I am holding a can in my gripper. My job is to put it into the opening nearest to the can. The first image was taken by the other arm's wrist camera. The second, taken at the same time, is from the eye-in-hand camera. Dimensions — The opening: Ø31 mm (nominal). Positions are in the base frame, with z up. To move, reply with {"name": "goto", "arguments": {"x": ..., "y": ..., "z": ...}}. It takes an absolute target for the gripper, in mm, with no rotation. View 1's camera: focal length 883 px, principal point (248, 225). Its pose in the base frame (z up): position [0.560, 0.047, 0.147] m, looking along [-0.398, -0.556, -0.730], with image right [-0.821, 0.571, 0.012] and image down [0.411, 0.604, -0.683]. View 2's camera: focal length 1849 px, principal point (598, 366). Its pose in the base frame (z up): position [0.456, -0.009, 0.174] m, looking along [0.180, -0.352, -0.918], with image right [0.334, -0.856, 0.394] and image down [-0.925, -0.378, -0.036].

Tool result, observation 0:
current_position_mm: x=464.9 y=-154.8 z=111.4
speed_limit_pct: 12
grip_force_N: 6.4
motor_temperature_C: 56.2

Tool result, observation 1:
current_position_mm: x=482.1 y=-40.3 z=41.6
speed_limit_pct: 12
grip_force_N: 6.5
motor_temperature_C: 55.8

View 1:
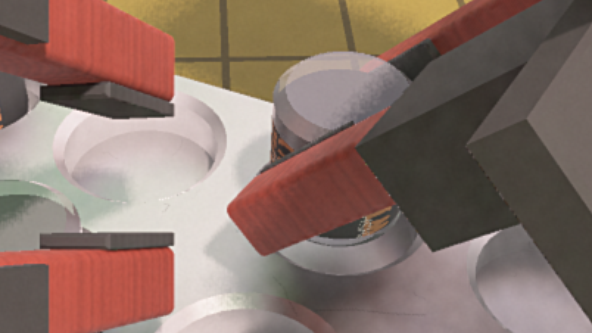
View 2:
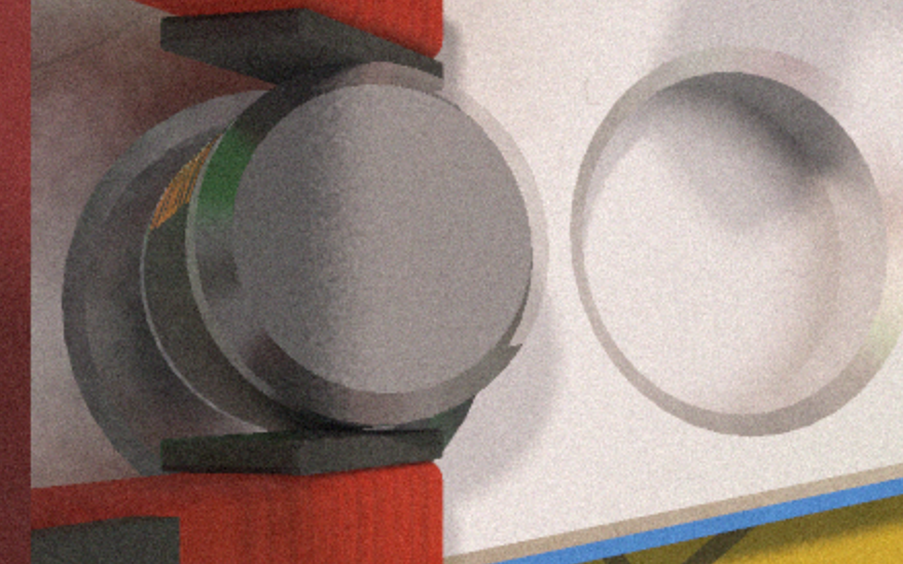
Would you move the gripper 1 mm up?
{"name": "goto", "arguments": {"x": 482.1, "y": -40.3, "z": 42.6}}
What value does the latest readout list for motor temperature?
55.8 C
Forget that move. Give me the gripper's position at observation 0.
x=464.9 y=-154.8 z=111.4
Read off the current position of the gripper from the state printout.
x=482.1 y=-40.3 z=41.6
